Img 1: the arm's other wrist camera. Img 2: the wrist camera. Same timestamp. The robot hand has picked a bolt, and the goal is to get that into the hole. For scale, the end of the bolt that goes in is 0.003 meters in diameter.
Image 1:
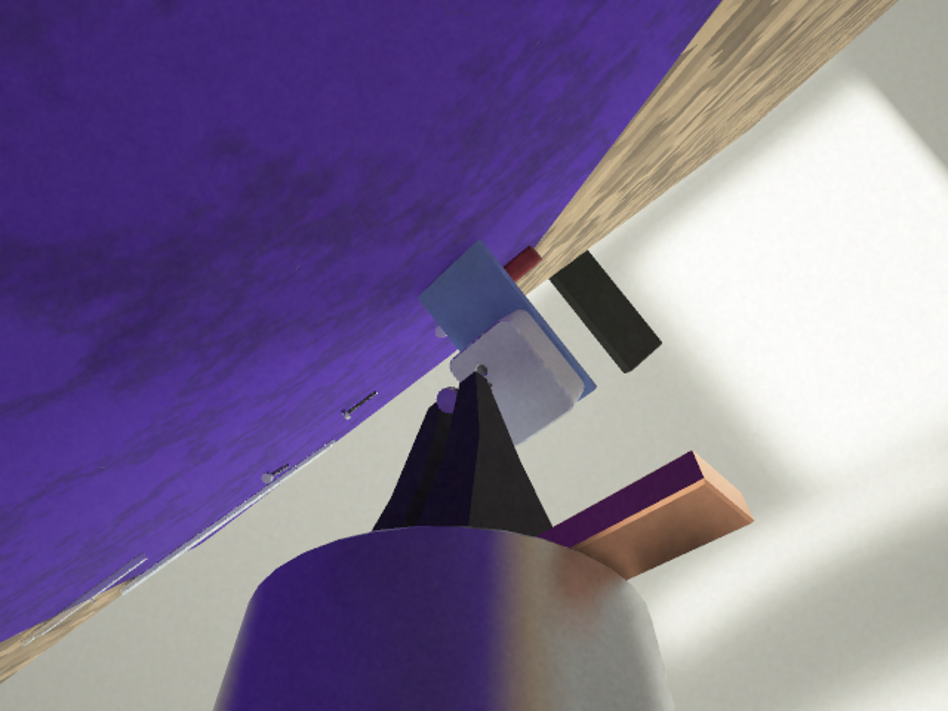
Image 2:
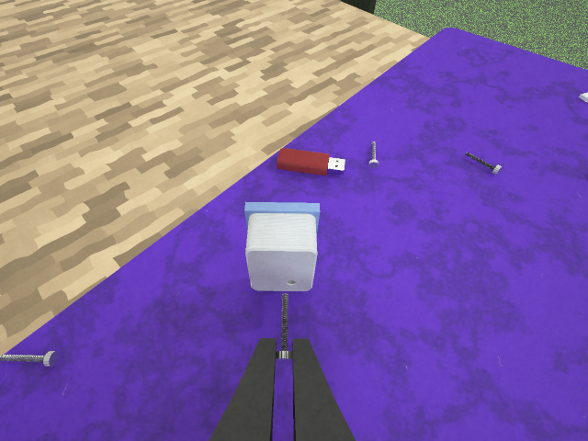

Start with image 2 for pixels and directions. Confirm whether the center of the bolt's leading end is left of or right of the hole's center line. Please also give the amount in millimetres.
3 mm left
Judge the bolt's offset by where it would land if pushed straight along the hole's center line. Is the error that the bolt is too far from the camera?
No
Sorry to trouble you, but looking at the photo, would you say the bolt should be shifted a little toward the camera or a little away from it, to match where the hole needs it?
away
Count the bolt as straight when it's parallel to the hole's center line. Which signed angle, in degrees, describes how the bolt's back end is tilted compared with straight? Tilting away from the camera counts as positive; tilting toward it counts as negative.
+10.3°
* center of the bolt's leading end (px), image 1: x=489, y=386
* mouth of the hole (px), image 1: x=481, y=370
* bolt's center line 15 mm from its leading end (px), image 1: x=466, y=394
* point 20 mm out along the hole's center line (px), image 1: x=458, y=388
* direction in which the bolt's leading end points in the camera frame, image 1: [0.49, -0.10, 0.86]
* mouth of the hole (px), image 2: x=291, y=282
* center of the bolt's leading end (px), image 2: x=285, y=294
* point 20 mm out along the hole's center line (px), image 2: x=291, y=325
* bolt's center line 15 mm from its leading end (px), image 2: x=284, y=330
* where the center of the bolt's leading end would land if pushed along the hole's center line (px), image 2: x=285, y=276
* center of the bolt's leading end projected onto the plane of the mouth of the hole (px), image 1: x=498, y=379
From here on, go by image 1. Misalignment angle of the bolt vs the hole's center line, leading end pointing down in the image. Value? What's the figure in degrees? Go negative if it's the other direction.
7.7
